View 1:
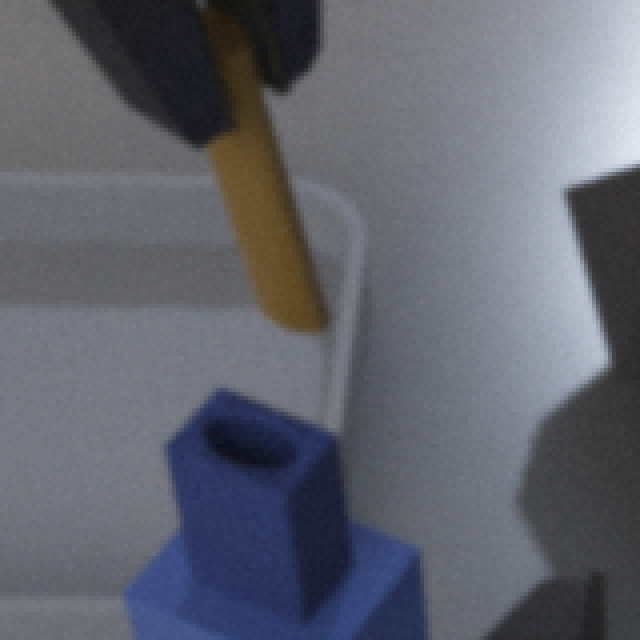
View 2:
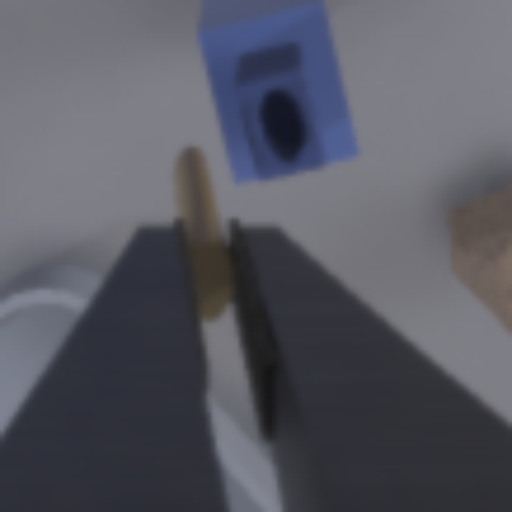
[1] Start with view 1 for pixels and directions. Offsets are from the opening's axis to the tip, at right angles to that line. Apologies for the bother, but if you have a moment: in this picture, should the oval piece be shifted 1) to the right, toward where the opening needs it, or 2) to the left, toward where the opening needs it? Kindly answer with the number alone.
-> 2
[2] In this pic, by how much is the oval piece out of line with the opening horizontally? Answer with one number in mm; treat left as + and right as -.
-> -5 mm
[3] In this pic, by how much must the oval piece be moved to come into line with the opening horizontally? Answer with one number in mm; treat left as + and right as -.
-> +5 mm
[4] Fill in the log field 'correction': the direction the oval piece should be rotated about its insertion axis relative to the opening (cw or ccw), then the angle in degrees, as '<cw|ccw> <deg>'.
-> ccw 15
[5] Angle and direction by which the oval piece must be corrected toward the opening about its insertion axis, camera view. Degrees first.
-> 15° counterclockwise
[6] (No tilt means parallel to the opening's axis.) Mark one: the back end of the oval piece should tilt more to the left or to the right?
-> right
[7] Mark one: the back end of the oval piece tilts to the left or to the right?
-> left
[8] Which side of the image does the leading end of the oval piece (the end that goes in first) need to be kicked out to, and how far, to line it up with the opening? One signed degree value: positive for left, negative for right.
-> 7°
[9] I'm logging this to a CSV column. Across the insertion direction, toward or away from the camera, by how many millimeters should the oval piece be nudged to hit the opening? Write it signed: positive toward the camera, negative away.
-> 10
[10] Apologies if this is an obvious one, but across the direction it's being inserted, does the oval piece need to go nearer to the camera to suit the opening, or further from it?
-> nearer
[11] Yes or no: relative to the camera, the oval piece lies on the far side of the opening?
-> Yes
